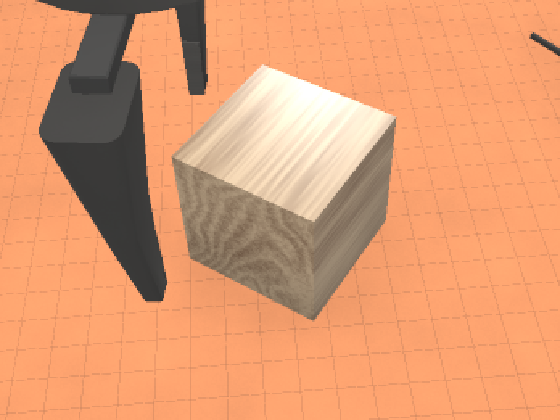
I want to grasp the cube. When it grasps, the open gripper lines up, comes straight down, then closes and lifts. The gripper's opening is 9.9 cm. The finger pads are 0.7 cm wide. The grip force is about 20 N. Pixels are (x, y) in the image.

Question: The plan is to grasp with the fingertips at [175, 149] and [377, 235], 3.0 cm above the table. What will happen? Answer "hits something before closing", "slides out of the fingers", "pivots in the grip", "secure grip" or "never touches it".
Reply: secure grip
